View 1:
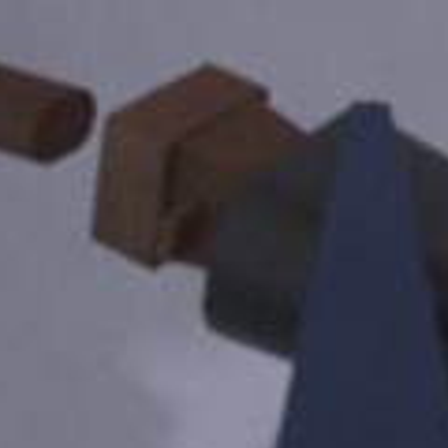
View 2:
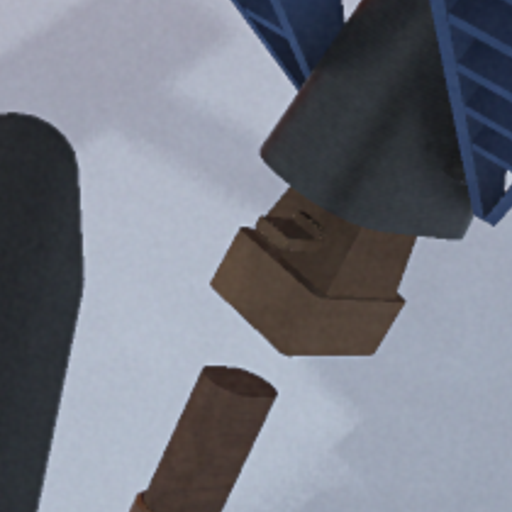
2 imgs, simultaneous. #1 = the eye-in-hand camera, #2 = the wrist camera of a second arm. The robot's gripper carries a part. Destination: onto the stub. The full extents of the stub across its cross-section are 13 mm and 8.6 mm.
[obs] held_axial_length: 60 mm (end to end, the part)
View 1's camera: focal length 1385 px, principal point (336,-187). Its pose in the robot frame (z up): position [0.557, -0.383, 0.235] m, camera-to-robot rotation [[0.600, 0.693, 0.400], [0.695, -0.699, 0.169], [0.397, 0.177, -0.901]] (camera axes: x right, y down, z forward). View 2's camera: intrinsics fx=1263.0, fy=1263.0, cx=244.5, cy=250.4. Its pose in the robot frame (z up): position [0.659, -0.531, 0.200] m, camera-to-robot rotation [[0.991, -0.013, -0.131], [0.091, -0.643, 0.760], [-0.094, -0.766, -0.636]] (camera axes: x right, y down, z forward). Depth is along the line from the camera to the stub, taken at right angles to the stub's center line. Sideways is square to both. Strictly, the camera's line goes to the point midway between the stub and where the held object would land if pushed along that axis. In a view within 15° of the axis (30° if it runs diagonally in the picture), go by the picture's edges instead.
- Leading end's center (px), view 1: (151,147)
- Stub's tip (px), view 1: (65,126)
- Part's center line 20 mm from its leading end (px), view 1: (283,209)
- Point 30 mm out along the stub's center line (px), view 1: (266,190)
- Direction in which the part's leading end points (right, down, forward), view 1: [-0.85, -0.26, 0.46]
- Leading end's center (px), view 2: (292,320)
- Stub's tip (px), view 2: (240,381)
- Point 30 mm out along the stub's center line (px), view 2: (328,193)
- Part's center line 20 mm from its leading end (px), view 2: (360,202)
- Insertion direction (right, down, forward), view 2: [-0.40, 0.89, 0.23]
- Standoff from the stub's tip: 10.9 mm
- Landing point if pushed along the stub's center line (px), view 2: (261,386)
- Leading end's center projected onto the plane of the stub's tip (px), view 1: (82,125)
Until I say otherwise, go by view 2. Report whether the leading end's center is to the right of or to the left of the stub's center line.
Right
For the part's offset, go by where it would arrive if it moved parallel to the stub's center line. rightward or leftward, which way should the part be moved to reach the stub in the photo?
leftward
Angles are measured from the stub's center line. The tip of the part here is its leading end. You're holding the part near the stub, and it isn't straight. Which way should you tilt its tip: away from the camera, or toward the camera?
toward
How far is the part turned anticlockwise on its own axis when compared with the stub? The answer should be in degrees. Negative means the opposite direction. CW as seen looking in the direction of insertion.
3.1
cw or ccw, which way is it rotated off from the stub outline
ccw
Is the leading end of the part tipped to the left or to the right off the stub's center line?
Left
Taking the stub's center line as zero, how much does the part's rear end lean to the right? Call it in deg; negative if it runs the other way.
4.2
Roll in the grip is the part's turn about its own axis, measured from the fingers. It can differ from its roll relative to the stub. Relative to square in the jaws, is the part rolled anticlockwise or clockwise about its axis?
Clockwise
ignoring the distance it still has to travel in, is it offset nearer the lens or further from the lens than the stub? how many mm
further from the lens, 2.2 mm
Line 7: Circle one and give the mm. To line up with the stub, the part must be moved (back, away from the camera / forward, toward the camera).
Forward, toward the camera, 2.2 mm
